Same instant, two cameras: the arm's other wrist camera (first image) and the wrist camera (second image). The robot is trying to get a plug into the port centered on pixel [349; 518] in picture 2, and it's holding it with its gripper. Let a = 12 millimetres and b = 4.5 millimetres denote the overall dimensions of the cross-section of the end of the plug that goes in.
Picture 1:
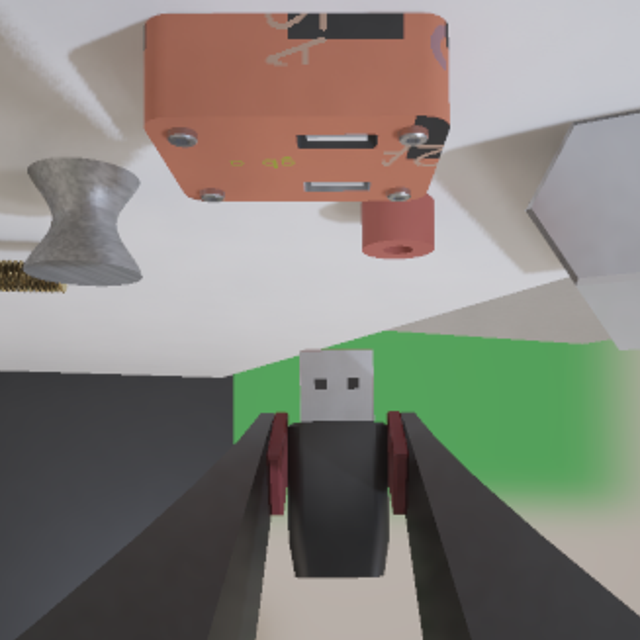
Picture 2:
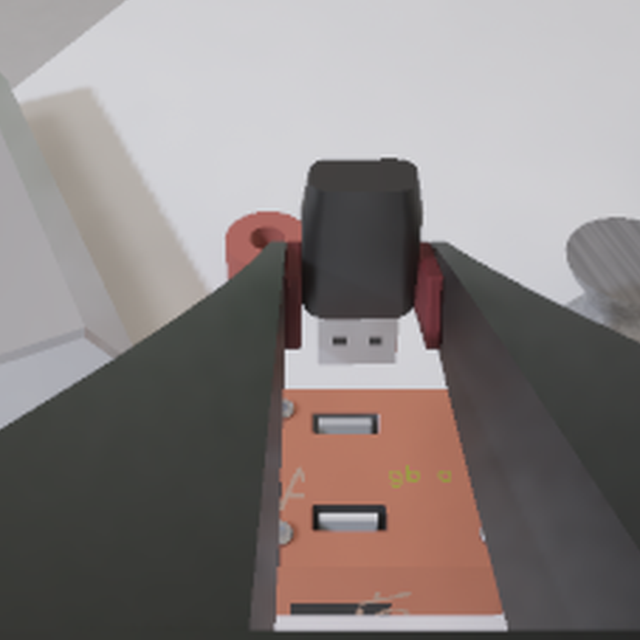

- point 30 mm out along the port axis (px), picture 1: (338, 330)
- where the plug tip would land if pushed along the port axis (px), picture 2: (350, 480)
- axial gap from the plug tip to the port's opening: 32 mm
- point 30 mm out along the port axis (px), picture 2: (354, 401)
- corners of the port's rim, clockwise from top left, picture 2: (311, 504), (386, 504), (388, 531), (311, 532)
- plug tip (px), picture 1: (336, 351)
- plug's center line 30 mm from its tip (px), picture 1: (339, 534)
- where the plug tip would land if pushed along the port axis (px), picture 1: (334, 160)
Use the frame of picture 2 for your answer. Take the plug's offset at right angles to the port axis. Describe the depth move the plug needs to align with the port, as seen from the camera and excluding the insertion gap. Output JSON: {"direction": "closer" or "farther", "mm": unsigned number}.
{"direction": "closer", "mm": 8}
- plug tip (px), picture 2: (355, 353)
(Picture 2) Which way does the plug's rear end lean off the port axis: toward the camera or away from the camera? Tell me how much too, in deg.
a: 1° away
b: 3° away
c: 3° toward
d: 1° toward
c
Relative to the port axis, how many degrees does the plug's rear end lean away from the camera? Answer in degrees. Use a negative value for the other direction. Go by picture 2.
-3
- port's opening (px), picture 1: (337, 141)
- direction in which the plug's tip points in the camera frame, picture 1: [-0.02, -0.99, 0.10]
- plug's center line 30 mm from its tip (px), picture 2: (361, 211)
